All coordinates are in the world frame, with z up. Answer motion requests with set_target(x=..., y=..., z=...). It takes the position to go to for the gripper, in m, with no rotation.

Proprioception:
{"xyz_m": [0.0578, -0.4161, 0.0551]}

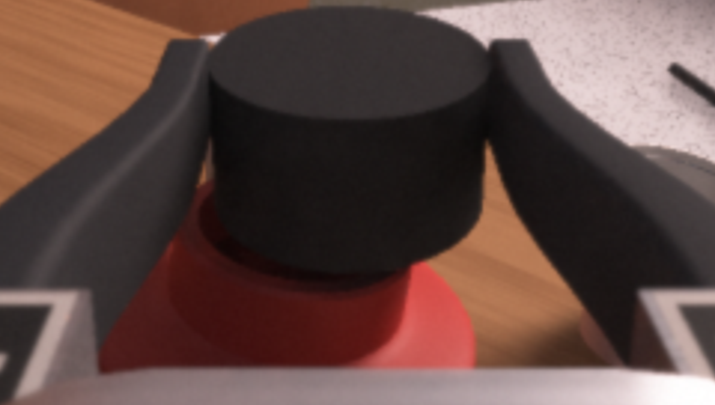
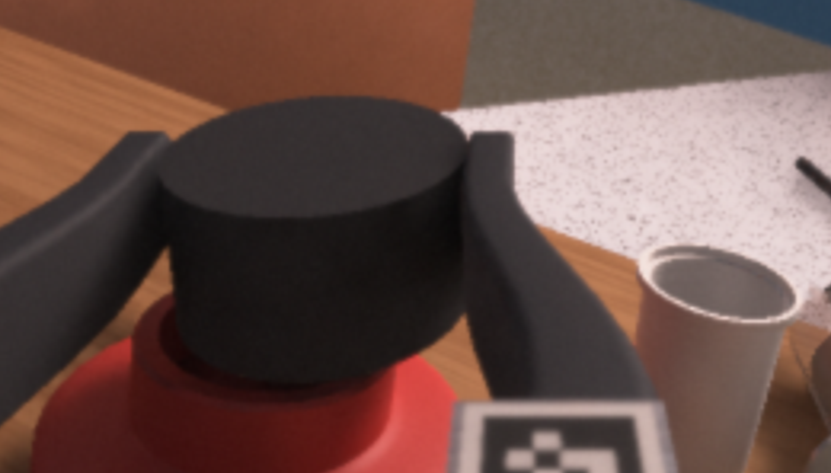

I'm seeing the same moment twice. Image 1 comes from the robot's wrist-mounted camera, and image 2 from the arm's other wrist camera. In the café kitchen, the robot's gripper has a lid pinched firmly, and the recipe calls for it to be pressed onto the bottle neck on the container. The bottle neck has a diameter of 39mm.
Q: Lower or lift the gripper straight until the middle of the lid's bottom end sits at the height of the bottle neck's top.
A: set_target(x=0.0578, y=-0.4161, z=0.0496)
